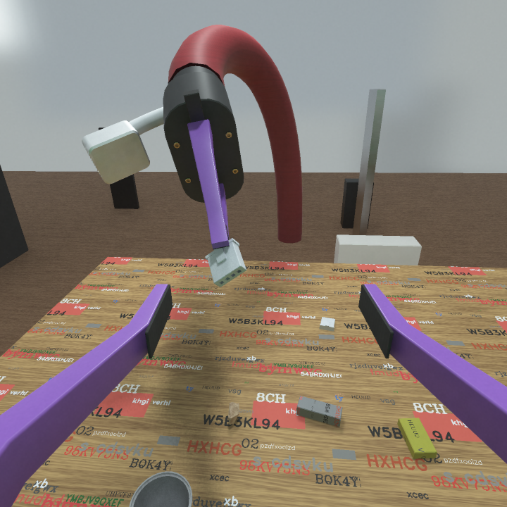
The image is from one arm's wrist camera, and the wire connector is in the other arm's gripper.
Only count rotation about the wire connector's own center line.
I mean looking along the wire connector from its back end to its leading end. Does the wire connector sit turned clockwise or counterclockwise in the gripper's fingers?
Clockwise
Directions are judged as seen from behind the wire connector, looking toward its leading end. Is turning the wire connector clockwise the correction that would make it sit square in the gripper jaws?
No
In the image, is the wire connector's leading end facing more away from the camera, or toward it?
Toward
